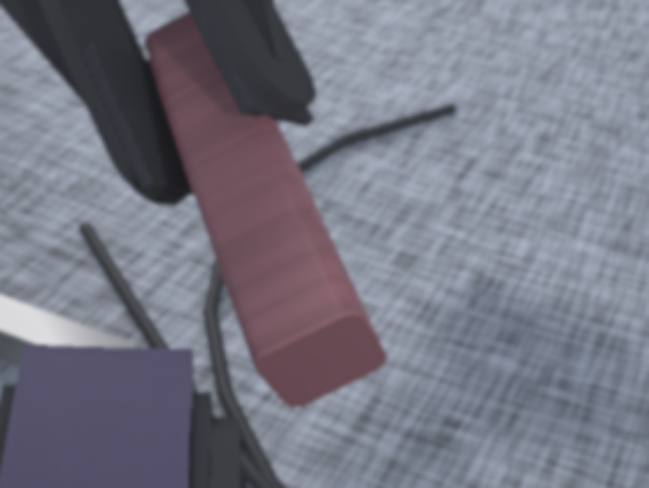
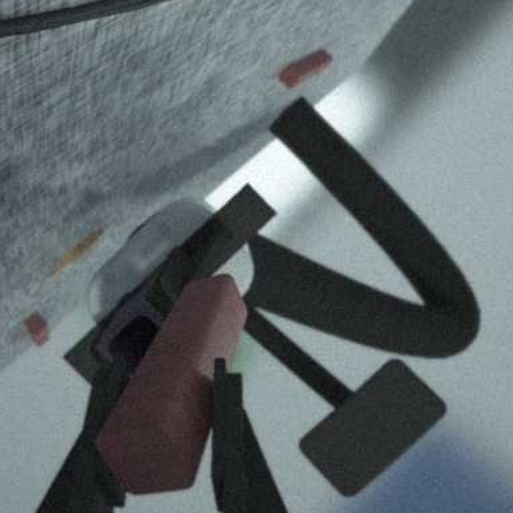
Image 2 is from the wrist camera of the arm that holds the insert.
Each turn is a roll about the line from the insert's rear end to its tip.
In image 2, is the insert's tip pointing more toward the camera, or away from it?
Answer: away

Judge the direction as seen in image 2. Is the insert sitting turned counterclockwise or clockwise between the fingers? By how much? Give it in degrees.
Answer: counterclockwise, 21°

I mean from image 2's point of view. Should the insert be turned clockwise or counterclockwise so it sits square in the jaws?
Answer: clockwise
